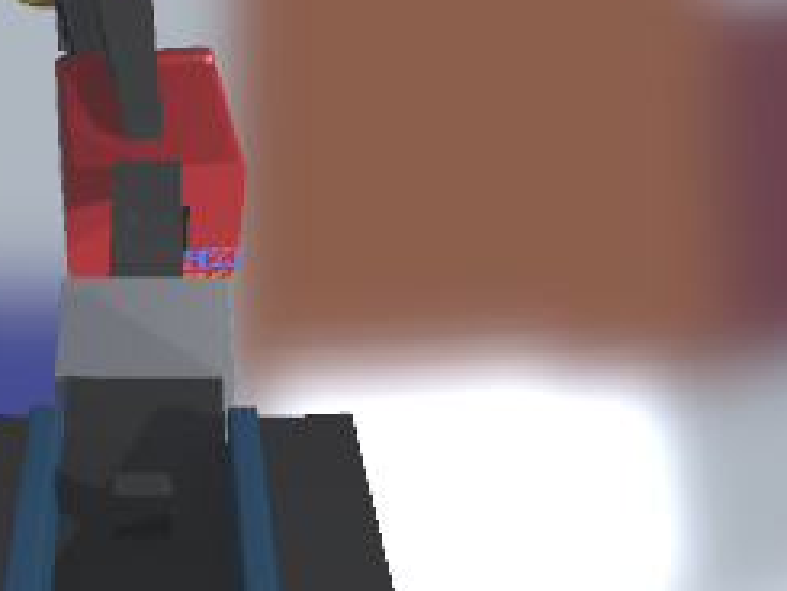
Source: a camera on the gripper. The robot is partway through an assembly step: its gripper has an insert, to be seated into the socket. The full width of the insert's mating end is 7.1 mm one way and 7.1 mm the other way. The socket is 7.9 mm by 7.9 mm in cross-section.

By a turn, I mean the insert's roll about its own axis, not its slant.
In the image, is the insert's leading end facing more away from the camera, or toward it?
Away
